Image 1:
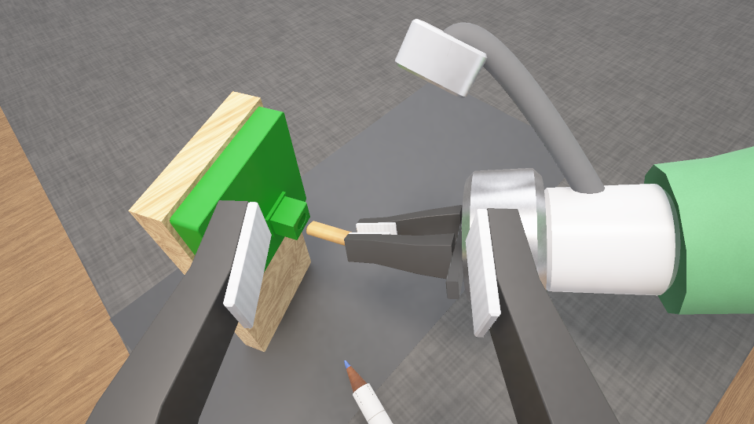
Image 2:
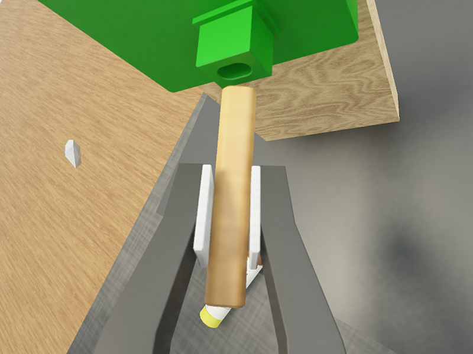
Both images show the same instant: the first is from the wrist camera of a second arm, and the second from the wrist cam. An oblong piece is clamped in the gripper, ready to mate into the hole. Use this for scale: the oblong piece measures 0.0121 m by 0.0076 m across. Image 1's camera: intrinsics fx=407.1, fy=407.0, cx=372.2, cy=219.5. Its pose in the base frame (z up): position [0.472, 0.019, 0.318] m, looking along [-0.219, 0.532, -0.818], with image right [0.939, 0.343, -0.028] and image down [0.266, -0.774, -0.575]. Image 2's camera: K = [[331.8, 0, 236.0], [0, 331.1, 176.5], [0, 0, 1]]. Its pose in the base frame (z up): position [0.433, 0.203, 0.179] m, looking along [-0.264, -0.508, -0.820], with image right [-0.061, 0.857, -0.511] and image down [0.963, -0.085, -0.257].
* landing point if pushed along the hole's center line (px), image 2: (240,78)
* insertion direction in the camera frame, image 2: [0.06, -0.96, 0.26]
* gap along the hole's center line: 4.9 mm
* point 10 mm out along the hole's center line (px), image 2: (232,97)
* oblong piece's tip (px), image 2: (239,90)

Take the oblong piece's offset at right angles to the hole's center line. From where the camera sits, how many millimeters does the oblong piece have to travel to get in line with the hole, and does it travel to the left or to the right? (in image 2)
2.2 mm, to the left

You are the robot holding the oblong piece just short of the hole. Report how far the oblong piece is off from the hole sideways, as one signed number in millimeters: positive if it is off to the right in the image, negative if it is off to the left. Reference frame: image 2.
+2.2 mm
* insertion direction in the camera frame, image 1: [-0.94, -0.27, 0.22]
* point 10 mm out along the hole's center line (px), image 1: (315,225)

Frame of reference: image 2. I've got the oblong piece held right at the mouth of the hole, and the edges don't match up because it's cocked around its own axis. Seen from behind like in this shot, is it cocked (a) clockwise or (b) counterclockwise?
a

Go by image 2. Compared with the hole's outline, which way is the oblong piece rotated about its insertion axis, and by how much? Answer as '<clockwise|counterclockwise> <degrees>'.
clockwise 30

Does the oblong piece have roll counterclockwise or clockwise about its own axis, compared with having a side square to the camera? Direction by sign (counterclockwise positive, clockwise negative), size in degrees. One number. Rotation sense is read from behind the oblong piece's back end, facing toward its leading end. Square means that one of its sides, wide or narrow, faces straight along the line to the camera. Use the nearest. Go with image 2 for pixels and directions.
+3
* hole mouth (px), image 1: (302,221)

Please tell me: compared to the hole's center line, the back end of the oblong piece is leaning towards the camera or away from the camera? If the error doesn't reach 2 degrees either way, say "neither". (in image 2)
neither
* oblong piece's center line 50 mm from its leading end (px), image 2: (229,233)
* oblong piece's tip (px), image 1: (309,227)

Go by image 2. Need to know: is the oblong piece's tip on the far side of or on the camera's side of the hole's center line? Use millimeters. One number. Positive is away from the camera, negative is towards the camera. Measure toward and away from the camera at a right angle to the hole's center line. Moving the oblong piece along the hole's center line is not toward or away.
+3.7
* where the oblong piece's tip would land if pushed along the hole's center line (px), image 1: (303,225)
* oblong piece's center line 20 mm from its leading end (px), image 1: (336,235)
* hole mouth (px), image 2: (234,71)
